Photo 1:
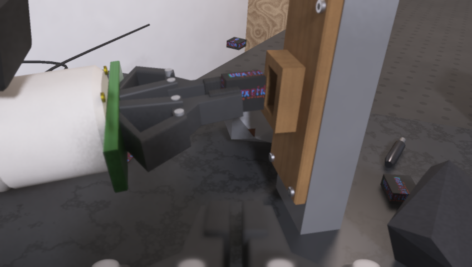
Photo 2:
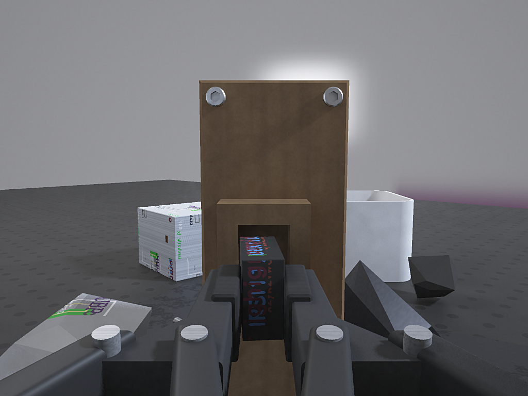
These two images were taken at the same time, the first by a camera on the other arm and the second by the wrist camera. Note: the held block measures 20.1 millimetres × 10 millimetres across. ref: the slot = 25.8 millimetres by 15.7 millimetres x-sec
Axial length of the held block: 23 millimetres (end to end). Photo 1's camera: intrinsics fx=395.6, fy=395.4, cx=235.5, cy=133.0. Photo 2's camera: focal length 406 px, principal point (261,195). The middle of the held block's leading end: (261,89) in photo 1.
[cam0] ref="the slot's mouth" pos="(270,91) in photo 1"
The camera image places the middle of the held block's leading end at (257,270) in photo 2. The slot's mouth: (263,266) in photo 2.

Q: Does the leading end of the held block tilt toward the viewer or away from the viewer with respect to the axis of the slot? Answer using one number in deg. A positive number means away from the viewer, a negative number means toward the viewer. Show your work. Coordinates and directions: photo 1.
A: Leading end at (261,89)
10 mm back along its center line: (245,91)
If it were straight, that would be at (244,90)
The difference has a component of 0.3 px toward the viewer
At about 0.46 px/mm, that's 0.3 / 0.46 = 0.7 mm
Its rear end leans asin(0.7 / 10) = 4° that way, so its leading end points away from the viewer
So: 4
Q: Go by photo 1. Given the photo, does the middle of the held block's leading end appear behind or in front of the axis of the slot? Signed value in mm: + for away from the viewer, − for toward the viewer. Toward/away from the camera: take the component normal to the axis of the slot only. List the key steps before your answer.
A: Photo 1: leading end at (261,89), slot at (270,91)
Photo 2: leading end at (257,270), slot at (263,266)
Let g be the gap along the axis, d the offset away from photo 1's camera, and s the offset downward in photo 1
s ≈ -1.1 mm
In photo 1 it looks 4.9 mm out along the axis: 0.95 g + 0.32 d = 4.9
In photo 2 it looks -2.0 mm across the axis (right is positive): -0.91 d + 0.41 s = -2.0
Solving: g = 4.6 mm, d = 1.7 mm
So: 1.7
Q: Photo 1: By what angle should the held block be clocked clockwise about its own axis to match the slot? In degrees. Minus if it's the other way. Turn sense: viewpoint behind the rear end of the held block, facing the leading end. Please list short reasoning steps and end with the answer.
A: Across its leading end, its midline runs from (260,105) to (262,73)
Matched to the slot, that would run from (260,105) to (262,73)
So it's rolled about 0°
So: 0
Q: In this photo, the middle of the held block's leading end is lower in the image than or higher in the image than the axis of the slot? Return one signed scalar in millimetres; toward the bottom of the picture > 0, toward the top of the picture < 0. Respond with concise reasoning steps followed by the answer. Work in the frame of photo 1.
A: Leading end at (261,89), slot at (270,91)
Gap along the axis ≈ 4.7 mm
Pushed straight in, it lands at (269,89)
Its miss has a component of 2.0 px toward the top of the picture
Scale that way ≈ 1.77 px/mm
Offset = 2.0 / 1.77 = 1.1 mm
So: -1.1
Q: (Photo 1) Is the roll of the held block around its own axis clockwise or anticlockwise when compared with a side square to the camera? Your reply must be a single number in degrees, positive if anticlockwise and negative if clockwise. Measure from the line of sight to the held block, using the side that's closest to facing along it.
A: -26
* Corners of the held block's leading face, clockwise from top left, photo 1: (259,69), (266,76), (263,109), (257,101)
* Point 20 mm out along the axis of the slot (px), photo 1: (236,93)
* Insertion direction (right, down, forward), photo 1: [0.97, -0.07, 0.23]
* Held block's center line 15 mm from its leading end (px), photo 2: (261,288)
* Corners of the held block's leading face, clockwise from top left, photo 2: (239,236), (274,236), (273,302), (240,303)
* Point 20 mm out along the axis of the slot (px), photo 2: (264,288)
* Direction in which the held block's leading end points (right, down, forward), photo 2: [-0.08, -0.14, 0.99]
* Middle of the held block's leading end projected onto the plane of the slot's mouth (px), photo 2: (257,265)
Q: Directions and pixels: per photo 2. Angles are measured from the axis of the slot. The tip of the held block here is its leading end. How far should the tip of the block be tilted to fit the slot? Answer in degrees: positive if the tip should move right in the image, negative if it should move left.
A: +5°
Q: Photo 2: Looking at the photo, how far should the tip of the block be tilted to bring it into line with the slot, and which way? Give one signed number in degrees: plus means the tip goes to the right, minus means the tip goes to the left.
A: 5°
